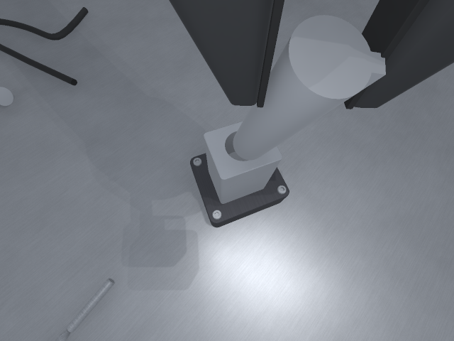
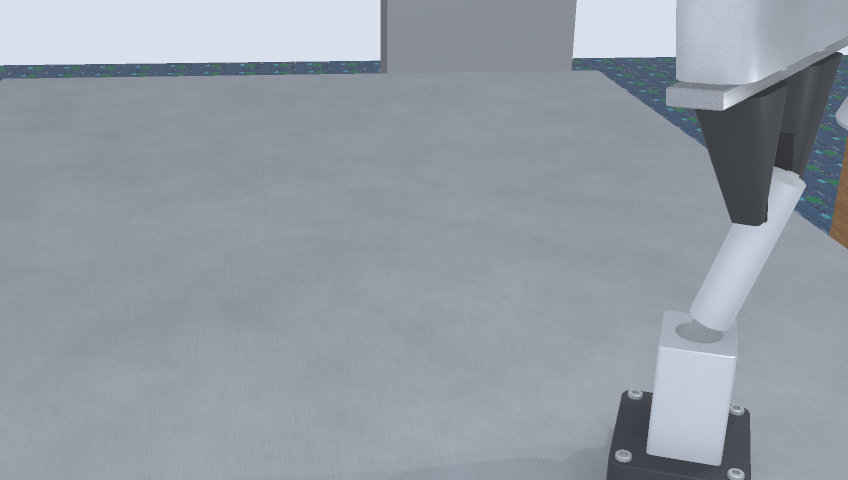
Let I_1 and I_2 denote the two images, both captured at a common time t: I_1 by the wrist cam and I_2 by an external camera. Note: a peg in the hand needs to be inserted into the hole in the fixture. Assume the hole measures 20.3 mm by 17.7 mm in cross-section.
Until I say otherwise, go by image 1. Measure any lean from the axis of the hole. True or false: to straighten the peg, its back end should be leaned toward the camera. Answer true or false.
false
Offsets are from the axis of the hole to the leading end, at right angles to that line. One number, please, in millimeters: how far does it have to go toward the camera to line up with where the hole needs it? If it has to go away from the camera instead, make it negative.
-1.6 mm
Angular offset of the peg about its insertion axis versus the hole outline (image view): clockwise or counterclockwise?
clockwise
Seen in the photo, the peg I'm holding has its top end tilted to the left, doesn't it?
No
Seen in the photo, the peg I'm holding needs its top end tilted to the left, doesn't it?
Yes
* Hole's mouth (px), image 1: (242, 145)
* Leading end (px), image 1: (249, 143)
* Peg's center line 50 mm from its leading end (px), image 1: (301, 88)
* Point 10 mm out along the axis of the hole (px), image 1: (244, 134)
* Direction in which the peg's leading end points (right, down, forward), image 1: [-0.13, 0.12, 0.98]
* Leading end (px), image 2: (709, 318)
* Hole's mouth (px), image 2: (699, 332)
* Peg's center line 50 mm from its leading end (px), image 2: (770, 203)
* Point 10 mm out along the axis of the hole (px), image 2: (702, 308)
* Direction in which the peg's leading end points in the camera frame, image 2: [-0.31, 0.84, 0.44]
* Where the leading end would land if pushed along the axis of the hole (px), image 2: (707, 331)
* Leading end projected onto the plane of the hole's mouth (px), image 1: (248, 149)
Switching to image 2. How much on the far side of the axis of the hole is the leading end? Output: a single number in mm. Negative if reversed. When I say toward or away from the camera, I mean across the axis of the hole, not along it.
1.9
